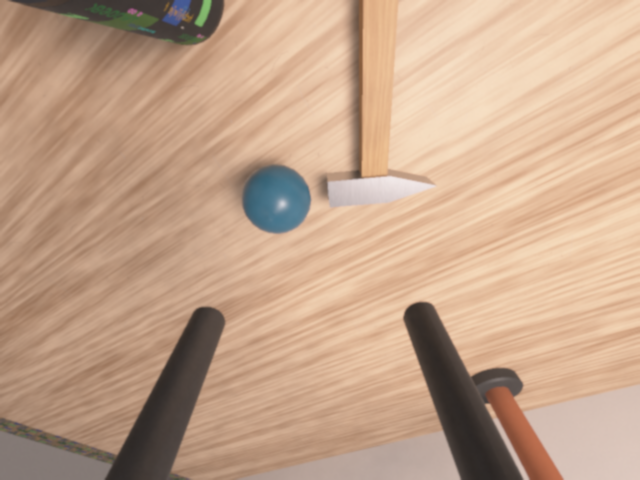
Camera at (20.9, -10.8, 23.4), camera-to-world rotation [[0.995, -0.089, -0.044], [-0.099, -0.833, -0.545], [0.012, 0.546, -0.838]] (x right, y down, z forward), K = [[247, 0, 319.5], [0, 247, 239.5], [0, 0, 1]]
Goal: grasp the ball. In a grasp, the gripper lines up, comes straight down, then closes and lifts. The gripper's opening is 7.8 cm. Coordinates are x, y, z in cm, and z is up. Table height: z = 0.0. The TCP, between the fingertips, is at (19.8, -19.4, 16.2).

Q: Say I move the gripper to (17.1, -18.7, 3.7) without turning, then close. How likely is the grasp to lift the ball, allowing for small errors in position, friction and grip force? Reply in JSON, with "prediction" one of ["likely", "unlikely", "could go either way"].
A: {"prediction": "likely"}

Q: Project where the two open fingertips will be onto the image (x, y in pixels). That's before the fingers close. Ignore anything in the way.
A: (236, 195) and (328, 193)

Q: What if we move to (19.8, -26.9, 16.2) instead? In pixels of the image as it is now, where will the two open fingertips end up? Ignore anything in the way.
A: (263, 399) and (392, 396)

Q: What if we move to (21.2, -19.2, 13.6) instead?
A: (264, 272) and (414, 269)
